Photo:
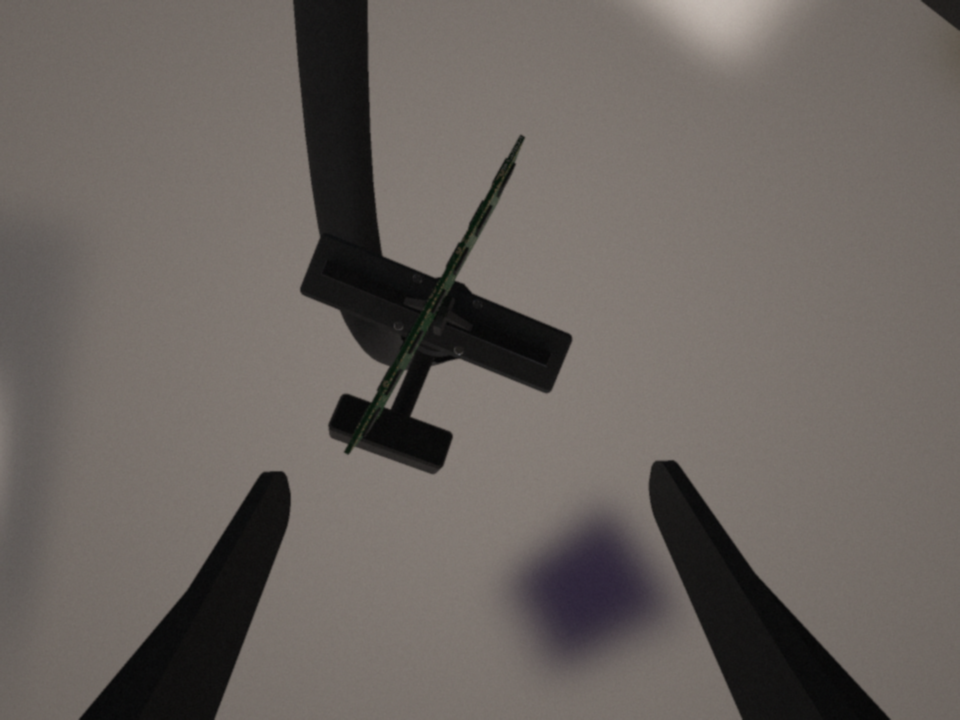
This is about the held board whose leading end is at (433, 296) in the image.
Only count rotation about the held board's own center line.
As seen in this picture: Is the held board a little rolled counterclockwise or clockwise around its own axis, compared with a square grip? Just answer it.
Clockwise

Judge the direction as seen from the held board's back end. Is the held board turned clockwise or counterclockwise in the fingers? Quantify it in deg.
Counterclockwise, 7°

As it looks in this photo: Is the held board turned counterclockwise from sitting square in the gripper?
No
